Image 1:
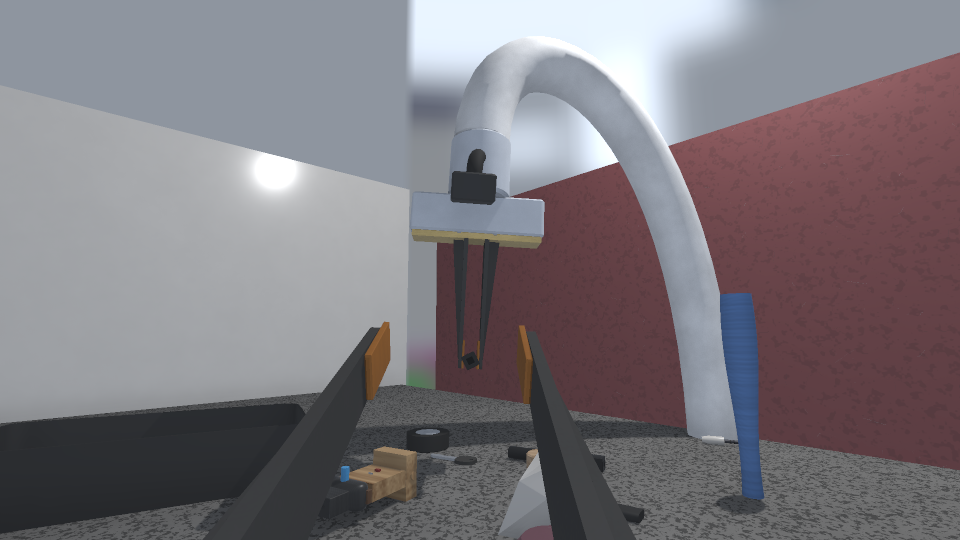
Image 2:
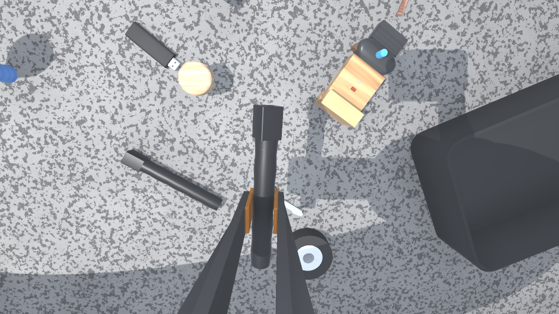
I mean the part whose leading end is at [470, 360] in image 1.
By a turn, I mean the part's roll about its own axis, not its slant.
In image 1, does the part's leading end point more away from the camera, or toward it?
Toward
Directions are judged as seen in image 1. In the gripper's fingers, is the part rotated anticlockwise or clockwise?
Anticlockwise
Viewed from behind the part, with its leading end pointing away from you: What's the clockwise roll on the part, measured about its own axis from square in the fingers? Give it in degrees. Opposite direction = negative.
29.6
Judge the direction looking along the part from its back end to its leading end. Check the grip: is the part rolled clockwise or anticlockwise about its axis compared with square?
Clockwise
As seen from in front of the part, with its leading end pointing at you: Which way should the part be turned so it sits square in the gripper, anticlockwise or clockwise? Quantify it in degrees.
29.6° clockwise
